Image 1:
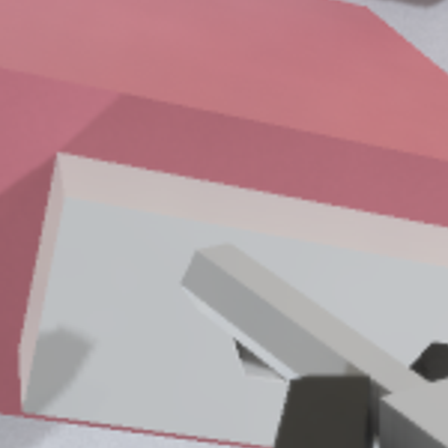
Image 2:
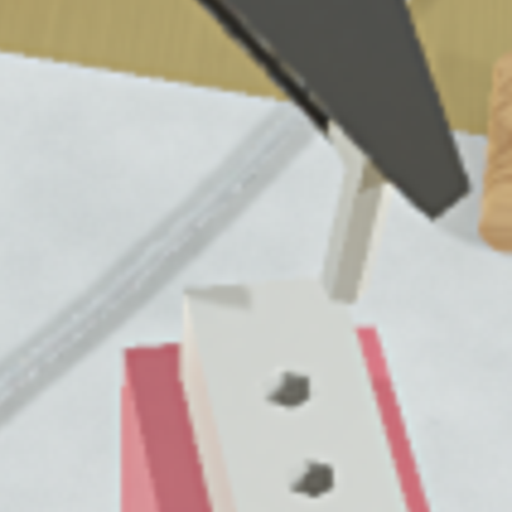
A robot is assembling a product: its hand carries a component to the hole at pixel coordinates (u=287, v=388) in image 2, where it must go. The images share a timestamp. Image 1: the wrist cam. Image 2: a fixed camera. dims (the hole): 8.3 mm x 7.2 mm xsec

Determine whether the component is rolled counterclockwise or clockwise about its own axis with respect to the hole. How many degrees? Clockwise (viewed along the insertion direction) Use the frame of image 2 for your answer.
15.2° counterclockwise
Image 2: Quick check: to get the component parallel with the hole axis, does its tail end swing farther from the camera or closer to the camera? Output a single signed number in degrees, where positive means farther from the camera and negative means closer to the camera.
+20.5
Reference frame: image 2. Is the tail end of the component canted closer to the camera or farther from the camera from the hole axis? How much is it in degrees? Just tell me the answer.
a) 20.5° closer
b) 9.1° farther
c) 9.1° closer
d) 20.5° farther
a
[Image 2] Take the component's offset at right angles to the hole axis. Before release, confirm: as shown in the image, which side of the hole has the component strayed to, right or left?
Right
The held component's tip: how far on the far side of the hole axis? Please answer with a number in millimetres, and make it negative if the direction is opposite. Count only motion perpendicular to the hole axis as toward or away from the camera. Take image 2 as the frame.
+11.6
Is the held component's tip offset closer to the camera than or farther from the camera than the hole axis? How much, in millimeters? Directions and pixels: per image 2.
11.6 mm farther
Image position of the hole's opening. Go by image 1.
[272, 346]
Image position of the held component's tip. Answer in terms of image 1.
[212, 275]
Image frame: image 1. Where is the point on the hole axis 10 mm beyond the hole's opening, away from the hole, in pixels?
[288, 382]
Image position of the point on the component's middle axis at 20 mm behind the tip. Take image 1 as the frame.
[321, 355]
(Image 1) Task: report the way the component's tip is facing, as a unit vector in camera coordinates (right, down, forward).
[-0.59, -0.39, 0.71]
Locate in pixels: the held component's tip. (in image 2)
[344, 284]
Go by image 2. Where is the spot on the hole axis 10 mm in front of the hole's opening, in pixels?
[290, 334]
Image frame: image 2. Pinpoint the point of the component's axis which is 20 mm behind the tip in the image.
[361, 214]
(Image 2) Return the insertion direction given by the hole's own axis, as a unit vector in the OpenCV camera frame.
[-0.04, 0.78, 0.62]
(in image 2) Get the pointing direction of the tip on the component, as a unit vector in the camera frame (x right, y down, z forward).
[-0.11, 0.51, 0.85]
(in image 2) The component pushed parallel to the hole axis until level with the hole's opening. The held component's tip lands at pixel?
[341, 337]
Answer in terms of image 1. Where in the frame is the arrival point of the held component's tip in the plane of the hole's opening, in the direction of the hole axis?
[199, 243]
